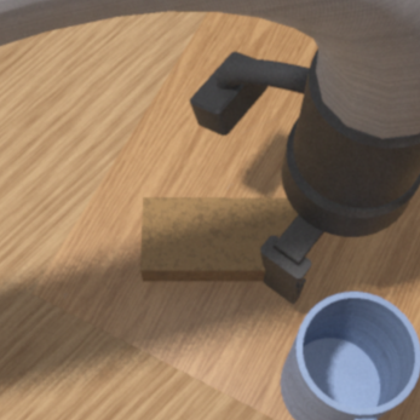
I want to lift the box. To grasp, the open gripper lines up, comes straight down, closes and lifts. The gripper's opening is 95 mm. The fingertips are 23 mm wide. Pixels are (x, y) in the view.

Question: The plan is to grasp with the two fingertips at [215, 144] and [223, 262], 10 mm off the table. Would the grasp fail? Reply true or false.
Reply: true
